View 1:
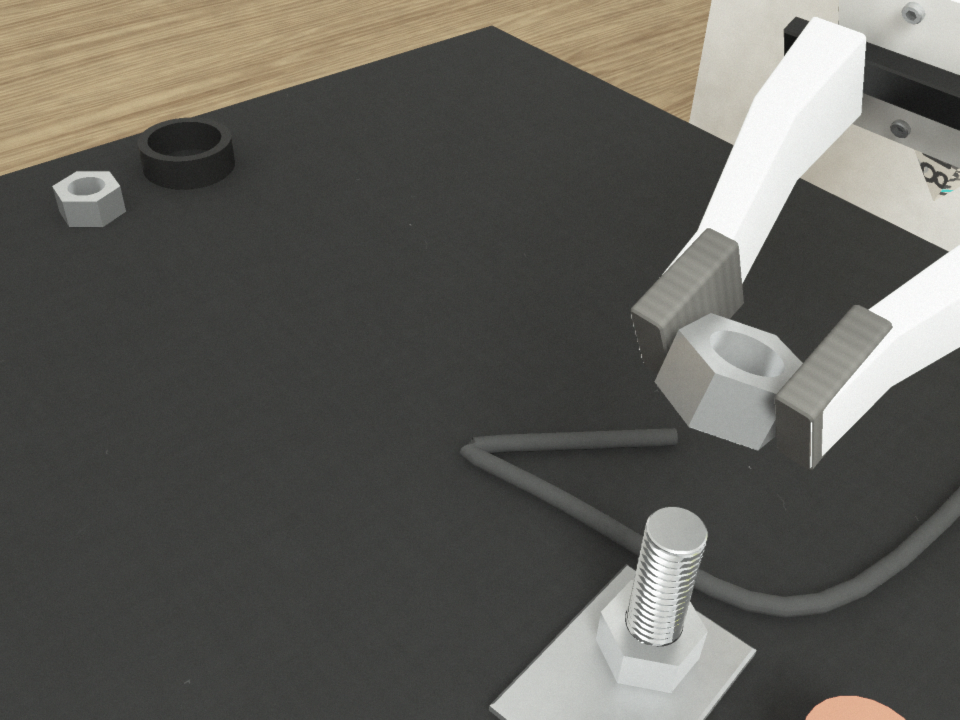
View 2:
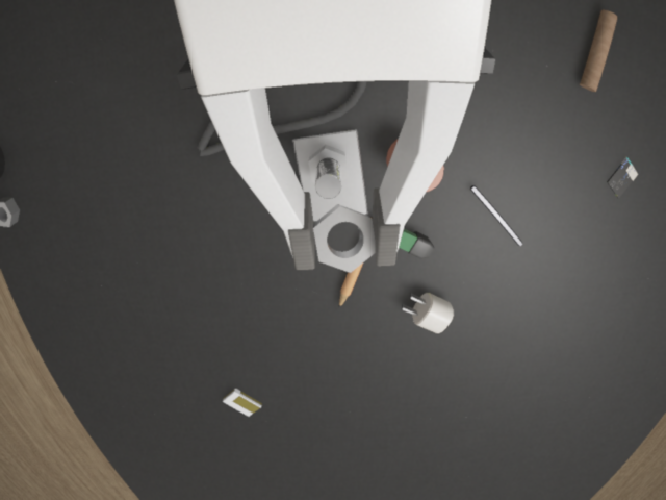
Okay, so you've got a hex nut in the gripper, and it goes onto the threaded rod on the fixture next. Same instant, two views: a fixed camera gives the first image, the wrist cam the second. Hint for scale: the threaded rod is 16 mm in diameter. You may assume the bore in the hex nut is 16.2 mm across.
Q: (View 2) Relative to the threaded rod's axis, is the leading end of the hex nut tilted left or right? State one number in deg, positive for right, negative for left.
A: -4

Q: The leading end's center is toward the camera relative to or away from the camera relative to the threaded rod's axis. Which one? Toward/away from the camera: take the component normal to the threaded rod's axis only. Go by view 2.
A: away

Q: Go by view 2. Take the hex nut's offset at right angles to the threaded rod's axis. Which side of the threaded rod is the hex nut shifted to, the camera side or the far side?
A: The far side, 6.9 mm.

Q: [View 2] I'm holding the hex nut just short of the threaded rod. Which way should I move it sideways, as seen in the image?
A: Left.

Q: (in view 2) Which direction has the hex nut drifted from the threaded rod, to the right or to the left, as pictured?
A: It has drifted to the right.

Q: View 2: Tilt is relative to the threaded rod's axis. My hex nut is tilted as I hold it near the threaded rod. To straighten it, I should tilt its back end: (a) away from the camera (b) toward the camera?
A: a

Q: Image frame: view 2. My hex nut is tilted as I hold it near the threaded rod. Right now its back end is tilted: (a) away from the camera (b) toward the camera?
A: b
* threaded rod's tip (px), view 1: (677, 528)
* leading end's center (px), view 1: (720, 405)
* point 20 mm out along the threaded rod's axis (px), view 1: (690, 474)
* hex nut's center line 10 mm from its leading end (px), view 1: (739, 367)
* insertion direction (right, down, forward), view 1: [-0.04, 0.76, 0.65]
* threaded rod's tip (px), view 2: (328, 187)
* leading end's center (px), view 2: (342, 234)
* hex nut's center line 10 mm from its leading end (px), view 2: (344, 238)
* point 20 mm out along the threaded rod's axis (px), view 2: (328, 198)
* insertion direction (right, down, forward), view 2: [0.00, -0.47, 0.88]
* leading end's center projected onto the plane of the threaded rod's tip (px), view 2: (340, 197)
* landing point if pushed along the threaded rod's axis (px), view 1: (680, 559)
